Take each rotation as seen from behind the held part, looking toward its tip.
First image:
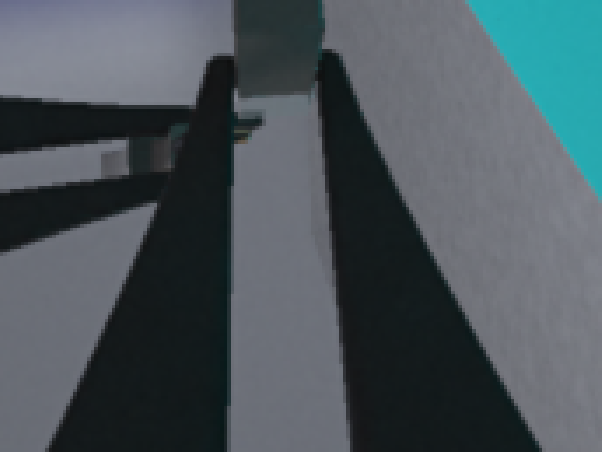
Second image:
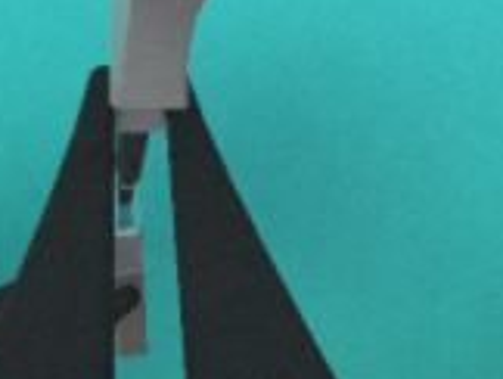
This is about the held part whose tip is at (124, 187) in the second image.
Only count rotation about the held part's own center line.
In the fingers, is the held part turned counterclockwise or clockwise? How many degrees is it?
Clockwise, 1°
